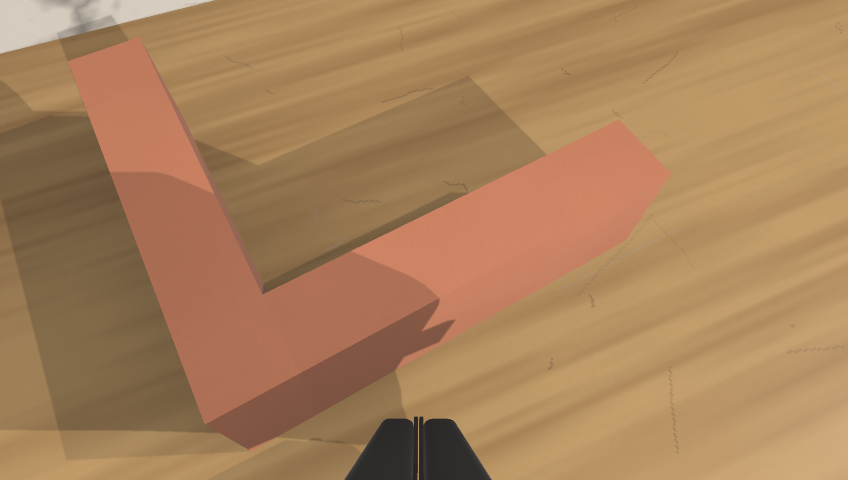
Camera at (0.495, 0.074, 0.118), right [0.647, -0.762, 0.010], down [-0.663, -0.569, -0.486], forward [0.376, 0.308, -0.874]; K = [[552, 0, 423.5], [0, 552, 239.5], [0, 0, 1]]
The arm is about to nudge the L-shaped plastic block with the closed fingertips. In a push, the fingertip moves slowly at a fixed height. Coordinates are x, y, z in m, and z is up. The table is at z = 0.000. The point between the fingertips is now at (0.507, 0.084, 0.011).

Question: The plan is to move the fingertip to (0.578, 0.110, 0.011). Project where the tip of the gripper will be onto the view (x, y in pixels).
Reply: (526, 146)

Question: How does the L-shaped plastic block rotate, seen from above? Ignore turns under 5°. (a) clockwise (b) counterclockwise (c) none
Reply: b

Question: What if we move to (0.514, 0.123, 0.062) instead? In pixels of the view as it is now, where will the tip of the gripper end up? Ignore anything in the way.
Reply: (222, 137)
